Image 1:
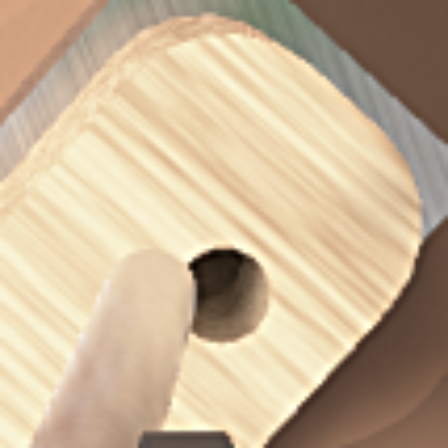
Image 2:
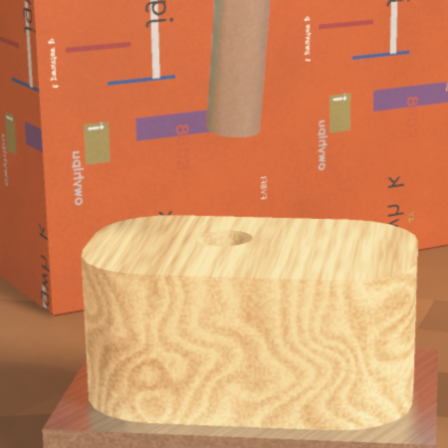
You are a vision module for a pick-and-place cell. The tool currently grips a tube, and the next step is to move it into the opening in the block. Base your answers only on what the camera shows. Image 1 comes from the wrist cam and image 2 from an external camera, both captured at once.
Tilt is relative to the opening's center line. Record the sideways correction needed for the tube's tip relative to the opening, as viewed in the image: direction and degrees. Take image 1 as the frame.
Left, 8°
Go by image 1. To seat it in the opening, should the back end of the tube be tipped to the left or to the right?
right
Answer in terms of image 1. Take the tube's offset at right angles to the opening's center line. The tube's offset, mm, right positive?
-8 mm
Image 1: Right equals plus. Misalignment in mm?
-8 mm
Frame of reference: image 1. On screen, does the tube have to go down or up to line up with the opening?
Down
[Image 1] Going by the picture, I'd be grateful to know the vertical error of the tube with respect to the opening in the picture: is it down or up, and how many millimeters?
Up, 3 mm
